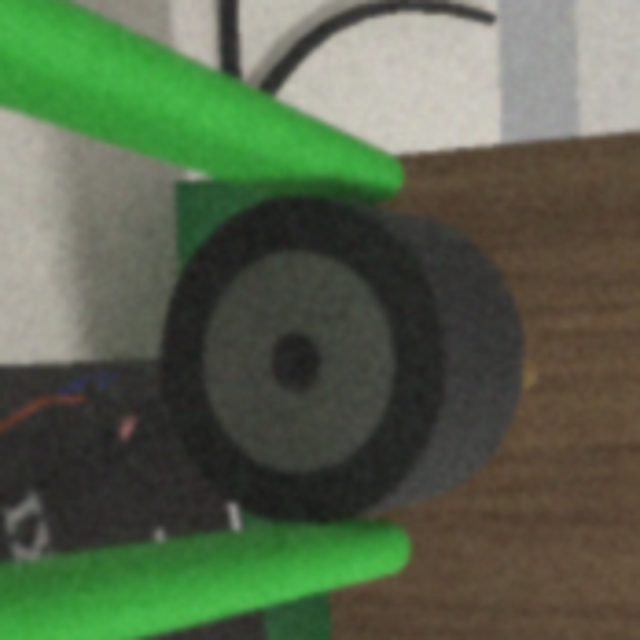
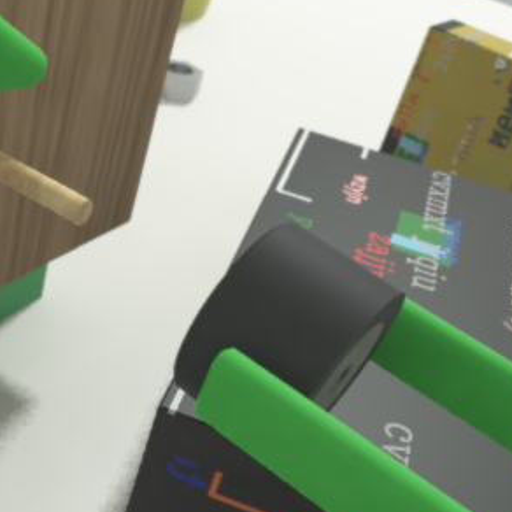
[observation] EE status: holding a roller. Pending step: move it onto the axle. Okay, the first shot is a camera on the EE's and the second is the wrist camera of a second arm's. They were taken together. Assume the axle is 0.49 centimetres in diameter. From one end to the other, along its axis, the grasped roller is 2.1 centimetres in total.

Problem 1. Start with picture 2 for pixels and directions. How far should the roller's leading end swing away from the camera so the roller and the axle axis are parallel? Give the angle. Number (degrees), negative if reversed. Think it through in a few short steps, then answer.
Leading end at (233, 305)
20 mm back along its center line: (335, 376)
If it were straight, that would be at (341, 364)
The difference has a component of 1.6 px farther from the camera
At about 1.3 px/mm, that's 1.6 / 1.3 = 1.2 mm
Its rear end leans asin(1.2 / 20) = 3° that way, so its leading end points closer to the camera
Final answer: +3
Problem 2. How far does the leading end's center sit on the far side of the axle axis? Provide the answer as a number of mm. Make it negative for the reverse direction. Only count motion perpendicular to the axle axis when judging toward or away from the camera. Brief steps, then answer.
Picture 2: leading end at (233, 305), axle at (84, 212)
Picture 1: leading end at (391, 359), axle at (477, 376)
Let g be the gap along the axis, d the offset away from picture 2's camera, and s the offset downward in picture 2
s ≈ 1.4 mm
In picture 2 it looks 28.7 mm out along the axis: 0.88 g + 0.47 d = 28.7
In picture 1 it looks -2.8 mm across the axis (down is positive): 0.81 d - 0.58 s = -2.8
Solving: g = 33.9 mm, d = -2.5 mm
Final answer: -2.5
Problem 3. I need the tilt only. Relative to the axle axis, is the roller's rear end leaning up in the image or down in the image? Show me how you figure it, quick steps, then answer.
Leading end at (233, 305)
20 mm back along its center line: (335, 376)
If it were straight, that would be at (341, 364)
The difference has a component of 12.9 px down in the image
At about 6.5 px/mm, that's 12.9 / 6.5 = 2.0 mm
Its rear end leans asin(2.0 / 20) = 6° that way, so its leading end points up in the image
Final answer: down
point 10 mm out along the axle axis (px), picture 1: (455, 378)
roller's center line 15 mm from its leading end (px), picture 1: (324, 361)
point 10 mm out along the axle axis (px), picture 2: (128, 236)
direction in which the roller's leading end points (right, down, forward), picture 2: [-0.73, -0.59, 0.34]
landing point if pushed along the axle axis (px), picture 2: (74, 216)
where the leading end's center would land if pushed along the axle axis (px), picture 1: (477, 356)
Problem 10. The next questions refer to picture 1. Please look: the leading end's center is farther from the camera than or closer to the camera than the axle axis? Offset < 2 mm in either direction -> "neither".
neither
